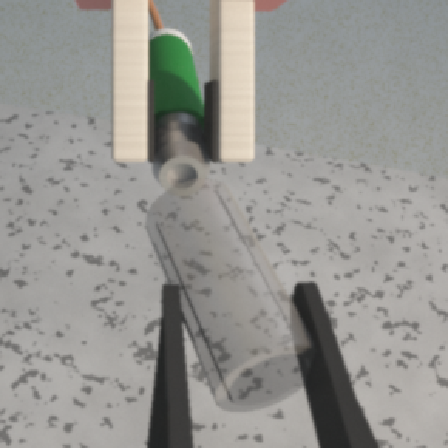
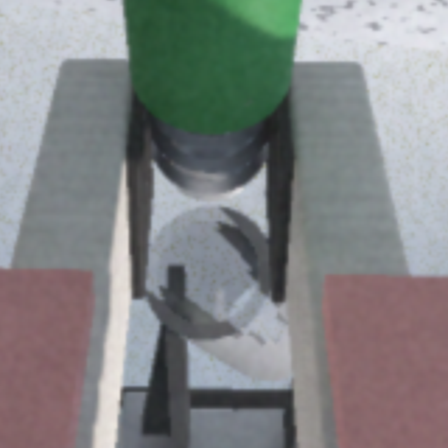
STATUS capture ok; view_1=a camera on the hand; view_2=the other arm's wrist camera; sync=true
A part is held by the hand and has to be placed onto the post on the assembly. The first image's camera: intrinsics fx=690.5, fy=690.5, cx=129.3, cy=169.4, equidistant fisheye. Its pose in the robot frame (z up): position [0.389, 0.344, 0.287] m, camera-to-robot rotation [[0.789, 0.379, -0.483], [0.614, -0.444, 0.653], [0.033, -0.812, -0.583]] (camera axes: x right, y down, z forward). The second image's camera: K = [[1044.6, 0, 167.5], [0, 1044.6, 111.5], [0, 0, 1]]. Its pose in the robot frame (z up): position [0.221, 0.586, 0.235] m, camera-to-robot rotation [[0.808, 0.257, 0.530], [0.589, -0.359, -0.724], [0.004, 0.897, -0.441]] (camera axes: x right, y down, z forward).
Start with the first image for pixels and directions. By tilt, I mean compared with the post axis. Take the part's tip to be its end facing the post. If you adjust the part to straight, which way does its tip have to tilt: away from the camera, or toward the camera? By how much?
Away from the camera, 12 degrees
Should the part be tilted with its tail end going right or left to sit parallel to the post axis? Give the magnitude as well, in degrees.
Left, 13°
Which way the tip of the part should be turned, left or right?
It should be turned to the right.
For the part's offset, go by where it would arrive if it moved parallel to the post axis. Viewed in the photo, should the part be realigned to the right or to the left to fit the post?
Left
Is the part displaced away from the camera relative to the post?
No
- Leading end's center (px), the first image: (190, 213)
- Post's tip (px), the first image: (182, 176)
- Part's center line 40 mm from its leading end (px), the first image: (251, 344)
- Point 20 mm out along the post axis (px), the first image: (187, 216)
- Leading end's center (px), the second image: (207, 271)
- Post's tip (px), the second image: (209, 161)
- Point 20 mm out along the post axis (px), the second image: (208, 221)
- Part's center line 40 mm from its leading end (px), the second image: (259, 316)
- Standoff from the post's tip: 27 mm
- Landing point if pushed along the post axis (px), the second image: (207, 195)
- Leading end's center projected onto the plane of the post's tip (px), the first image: (182, 159)
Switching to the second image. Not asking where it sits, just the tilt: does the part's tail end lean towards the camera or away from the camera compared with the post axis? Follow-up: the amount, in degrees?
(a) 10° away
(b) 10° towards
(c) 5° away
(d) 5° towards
a
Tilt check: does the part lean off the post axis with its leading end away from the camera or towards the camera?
Towards
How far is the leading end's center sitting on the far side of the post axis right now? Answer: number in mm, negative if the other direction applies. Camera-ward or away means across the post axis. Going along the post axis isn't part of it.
-6
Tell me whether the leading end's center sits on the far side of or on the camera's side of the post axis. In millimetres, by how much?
Camera's side, 6 mm
